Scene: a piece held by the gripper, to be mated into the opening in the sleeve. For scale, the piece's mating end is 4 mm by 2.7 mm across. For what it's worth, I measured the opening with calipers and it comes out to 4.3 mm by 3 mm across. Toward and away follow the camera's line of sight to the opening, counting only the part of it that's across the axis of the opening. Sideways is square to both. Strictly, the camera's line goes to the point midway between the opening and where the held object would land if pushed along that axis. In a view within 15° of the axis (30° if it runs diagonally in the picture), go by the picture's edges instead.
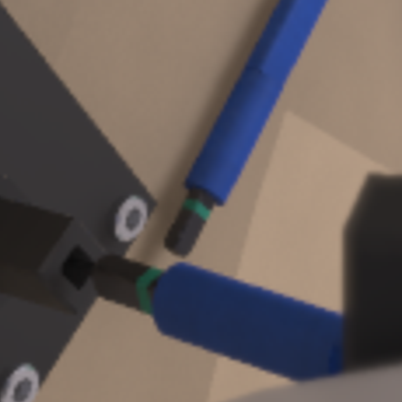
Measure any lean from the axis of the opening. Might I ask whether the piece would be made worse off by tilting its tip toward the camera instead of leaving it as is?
No

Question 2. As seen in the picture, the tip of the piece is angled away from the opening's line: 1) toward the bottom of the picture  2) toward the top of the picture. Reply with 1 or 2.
2
